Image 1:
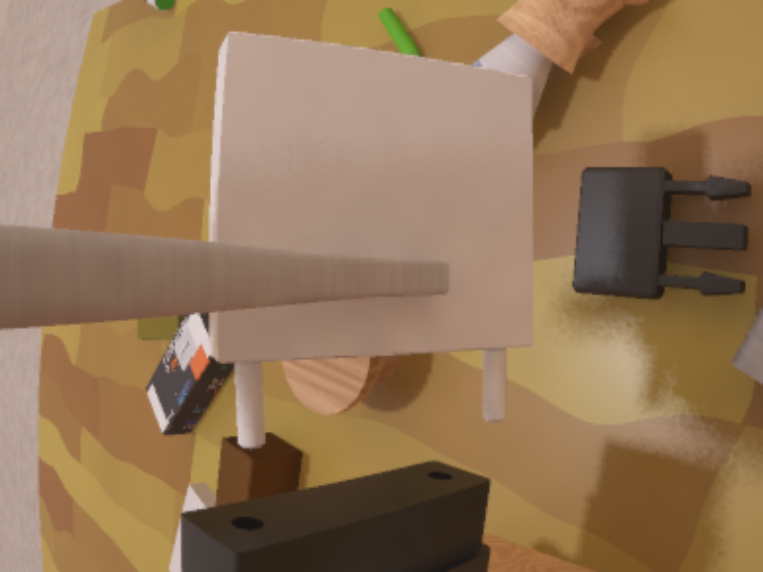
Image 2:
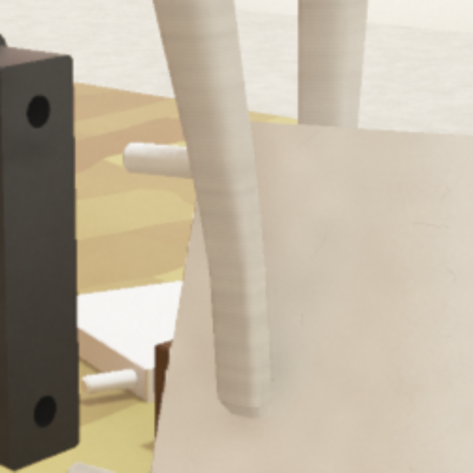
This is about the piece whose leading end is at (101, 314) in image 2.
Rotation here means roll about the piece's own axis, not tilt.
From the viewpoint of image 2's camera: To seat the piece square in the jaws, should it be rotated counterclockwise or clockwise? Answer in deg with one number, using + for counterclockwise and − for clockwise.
24
